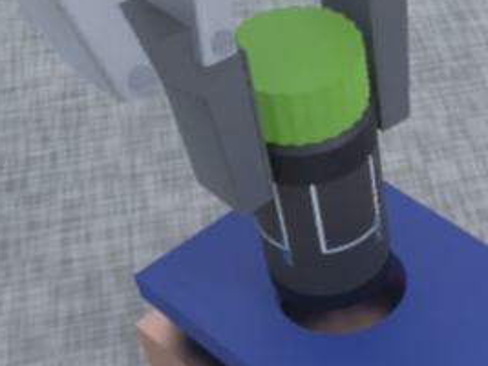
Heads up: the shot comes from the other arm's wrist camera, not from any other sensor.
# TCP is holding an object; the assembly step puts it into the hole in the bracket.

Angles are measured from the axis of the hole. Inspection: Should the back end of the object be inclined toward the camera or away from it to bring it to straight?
The back end should be inclined 4° away from the camera.

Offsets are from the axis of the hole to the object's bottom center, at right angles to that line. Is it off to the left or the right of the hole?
left

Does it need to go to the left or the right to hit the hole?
right

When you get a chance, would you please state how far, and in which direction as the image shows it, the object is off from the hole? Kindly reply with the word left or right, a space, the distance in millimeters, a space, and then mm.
left 1.6 mm

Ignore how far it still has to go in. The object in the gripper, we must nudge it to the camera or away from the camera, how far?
To the camera, 2.5 mm.

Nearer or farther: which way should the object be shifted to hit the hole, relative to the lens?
Nearer

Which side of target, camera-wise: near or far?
Far.
